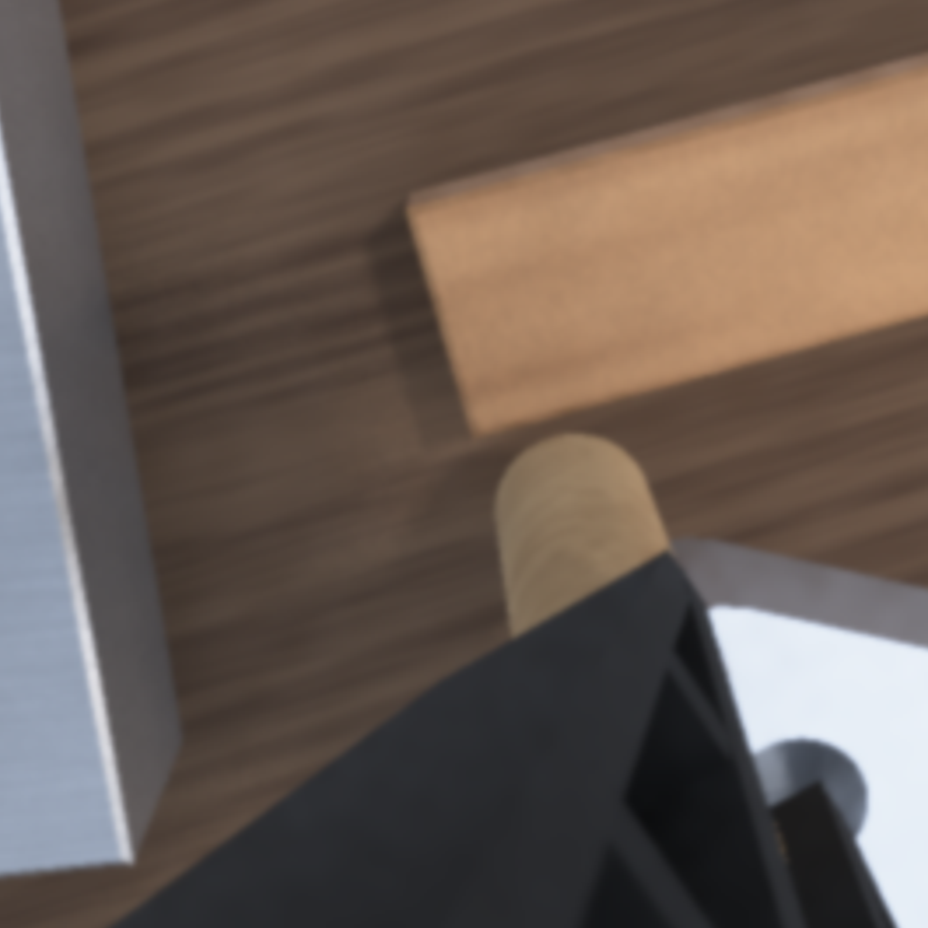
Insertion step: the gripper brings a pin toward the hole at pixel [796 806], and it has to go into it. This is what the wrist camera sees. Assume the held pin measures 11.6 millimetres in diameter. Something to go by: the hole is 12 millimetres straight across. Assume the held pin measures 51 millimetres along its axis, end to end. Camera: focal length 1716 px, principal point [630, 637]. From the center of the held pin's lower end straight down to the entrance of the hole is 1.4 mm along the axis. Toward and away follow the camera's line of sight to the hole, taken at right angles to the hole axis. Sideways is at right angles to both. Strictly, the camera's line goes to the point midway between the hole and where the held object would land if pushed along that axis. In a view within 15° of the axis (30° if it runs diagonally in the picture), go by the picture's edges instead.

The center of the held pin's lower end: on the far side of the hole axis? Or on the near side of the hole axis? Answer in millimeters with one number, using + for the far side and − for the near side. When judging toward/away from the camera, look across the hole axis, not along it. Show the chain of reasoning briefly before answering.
Leading end at [573, 508], hole at [796, 806]
Gap along the axis ≈ 1.4 mm
Pushed straight in, it lands at [571, 504]
Its miss has a component of 362.7 px to the near side
Scale that way ≈ 11.98 px/mm
Offset = 362.7 / 11.98 = 30.3 mm
So: -30.3

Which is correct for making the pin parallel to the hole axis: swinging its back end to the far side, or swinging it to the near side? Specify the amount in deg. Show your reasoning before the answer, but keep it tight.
Leading end at [573, 508]
10 mm back along its center line: [585, 559]
If it were straight, that would be at [582, 543]
The difference has a component of 15.7 px to the far side
At about 13.92 px/mm, that's 15.7 / 13.92 = 1.1 mm
Its back end leans asin(1.1 / 10) = 6° that way, so its leading end points to the near side
So: 6 deg to the near side
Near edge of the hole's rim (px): [772, 743]
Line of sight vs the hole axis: 26 deg
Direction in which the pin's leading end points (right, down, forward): [-0.12, -0.42, 0.90]
